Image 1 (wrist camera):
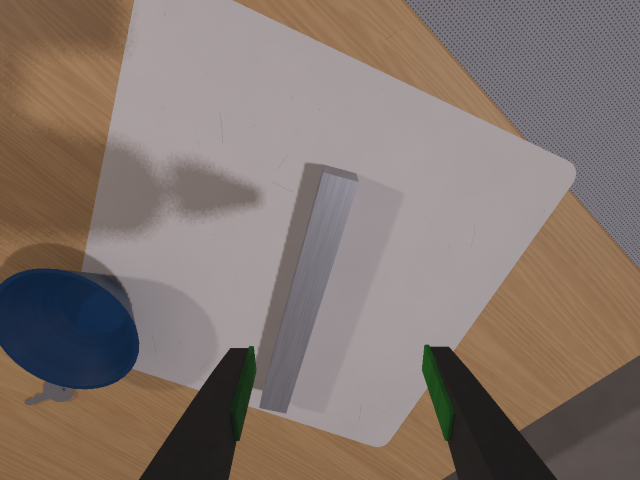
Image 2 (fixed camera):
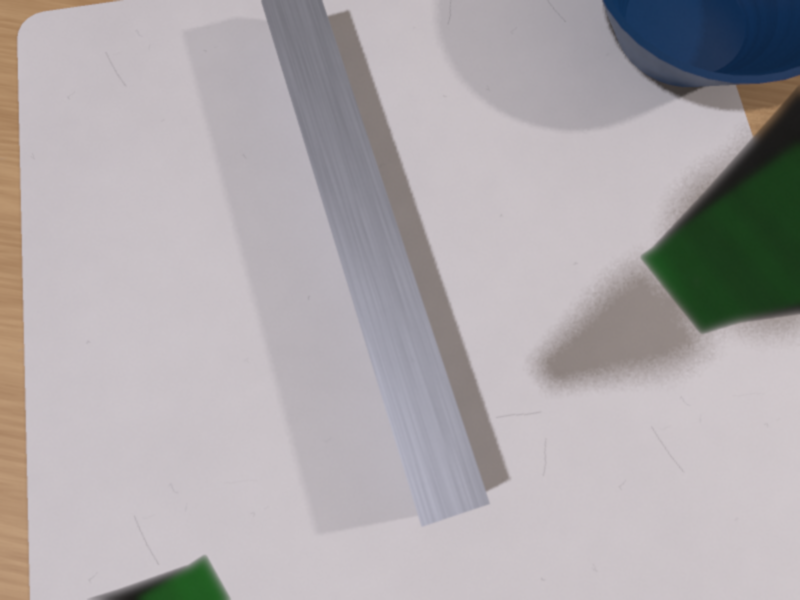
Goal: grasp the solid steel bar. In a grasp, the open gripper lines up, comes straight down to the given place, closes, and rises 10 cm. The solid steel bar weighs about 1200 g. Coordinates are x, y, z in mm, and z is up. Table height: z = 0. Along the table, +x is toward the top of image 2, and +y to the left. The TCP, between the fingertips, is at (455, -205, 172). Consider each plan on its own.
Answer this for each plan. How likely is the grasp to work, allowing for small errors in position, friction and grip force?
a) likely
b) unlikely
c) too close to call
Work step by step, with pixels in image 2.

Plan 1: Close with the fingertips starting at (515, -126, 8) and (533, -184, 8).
Open fingertips: (230, 283) and (369, 241)
Their height above the table: 8 mm
Way in: a finger hits the solid steel bar at (363, 214).
Answer: b

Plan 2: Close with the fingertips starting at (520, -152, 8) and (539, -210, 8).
Open fingertips: (291, 271) and (427, 229)
Their height above the table: 8 mm
Way in: clear.
The fingers overlap it by 19 mm from their tips.
Width at the pads: 25 mm
Once gripped, the pads press on it head-on.
Weight: about 1200 g
Center of mass: (365, 237), 3 mm horizontally from the middle of where it's gripped
The pads can hold that.
Answer: a

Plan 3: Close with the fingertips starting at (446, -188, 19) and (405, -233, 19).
Open fingertips: (374, 453) and (497, 573)
Their height above the table: 19 mm
Way in: clear.
The fingers overlap it by 7 mm from their tips.
They meet a corner or a slope.
That's too steep for friction to hold.
Answer: b
